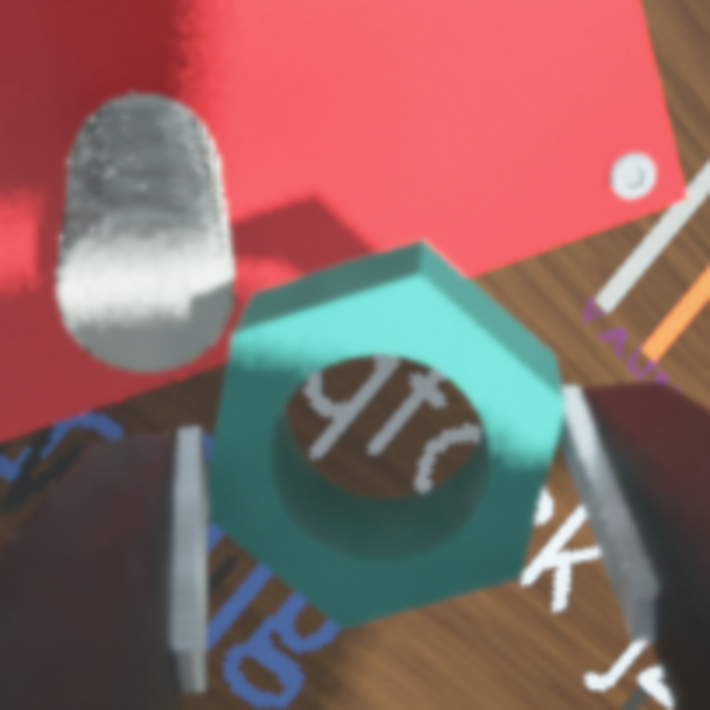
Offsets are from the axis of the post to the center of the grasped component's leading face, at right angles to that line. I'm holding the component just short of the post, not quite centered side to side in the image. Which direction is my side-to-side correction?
Leftward.

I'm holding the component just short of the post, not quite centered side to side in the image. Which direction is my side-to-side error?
Rightward.

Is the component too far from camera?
Yes

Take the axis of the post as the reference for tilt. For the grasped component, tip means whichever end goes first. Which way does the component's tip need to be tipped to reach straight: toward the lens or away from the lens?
Toward the lens, by 11°.

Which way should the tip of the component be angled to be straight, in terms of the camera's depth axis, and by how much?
Toward the camera, 11°

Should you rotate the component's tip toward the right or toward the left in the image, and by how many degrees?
Toward the left, 8°

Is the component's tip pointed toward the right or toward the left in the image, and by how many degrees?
Toward the right, 8°
